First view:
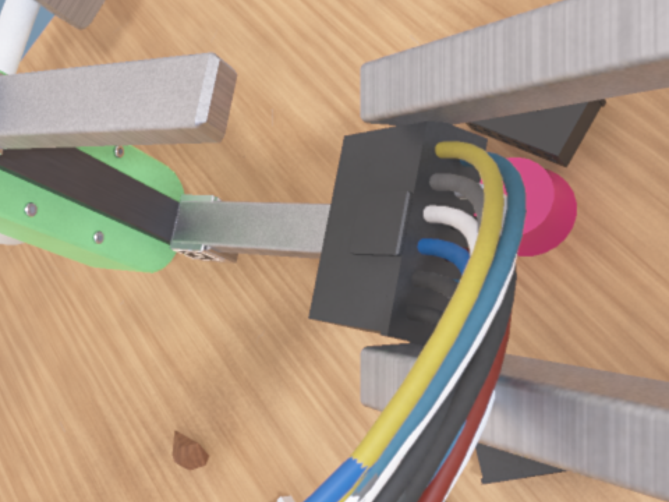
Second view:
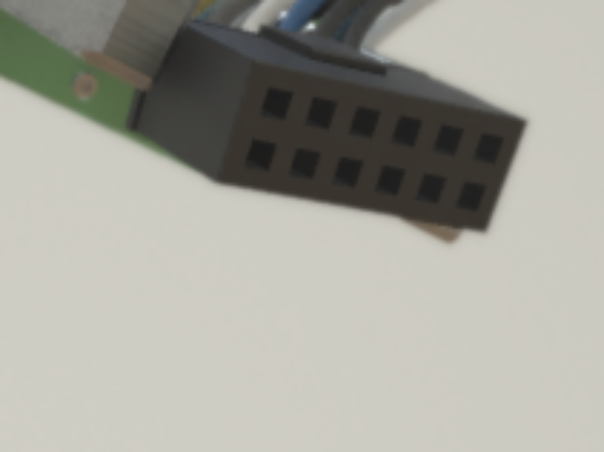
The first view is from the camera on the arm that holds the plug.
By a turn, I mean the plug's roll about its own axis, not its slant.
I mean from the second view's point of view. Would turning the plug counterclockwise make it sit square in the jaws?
No
